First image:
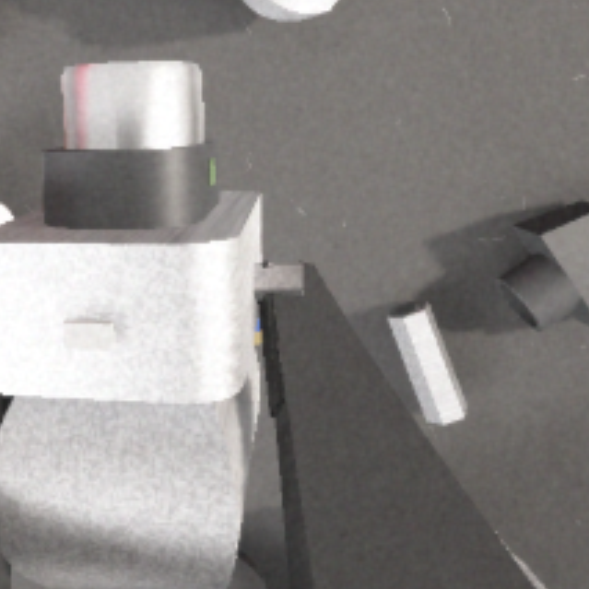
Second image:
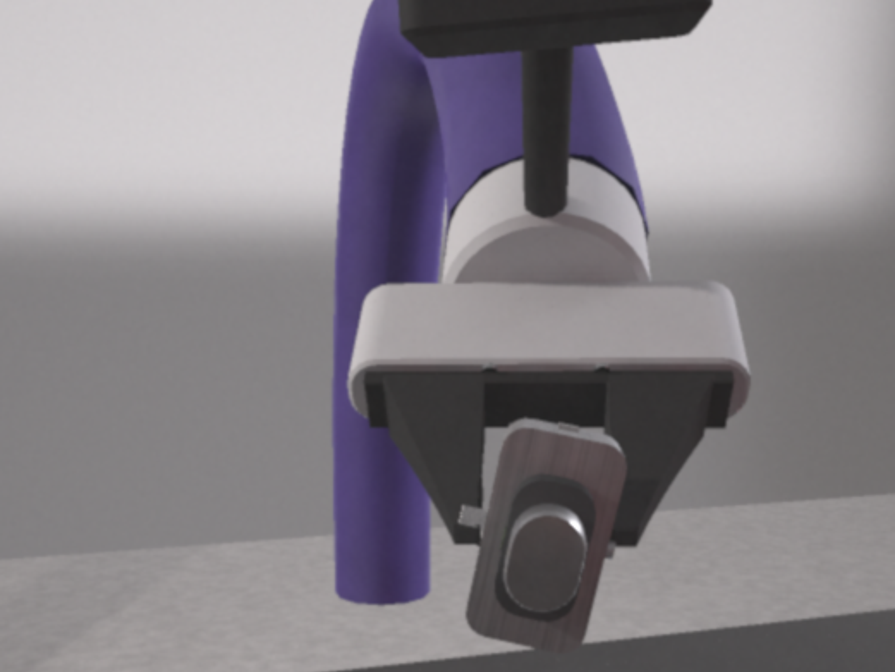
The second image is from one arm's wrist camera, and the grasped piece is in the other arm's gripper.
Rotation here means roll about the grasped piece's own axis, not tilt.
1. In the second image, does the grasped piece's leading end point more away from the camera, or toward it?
toward
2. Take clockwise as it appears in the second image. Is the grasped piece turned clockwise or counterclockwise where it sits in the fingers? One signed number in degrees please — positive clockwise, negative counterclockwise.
12
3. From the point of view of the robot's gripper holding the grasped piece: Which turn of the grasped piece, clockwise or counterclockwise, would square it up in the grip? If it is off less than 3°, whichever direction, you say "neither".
clockwise
